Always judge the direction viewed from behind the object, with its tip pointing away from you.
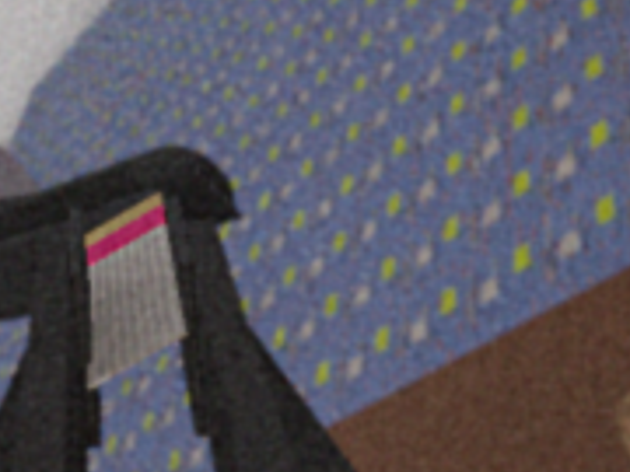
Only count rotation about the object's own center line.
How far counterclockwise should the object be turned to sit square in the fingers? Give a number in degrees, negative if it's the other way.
-26
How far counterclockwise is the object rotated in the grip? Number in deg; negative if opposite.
26
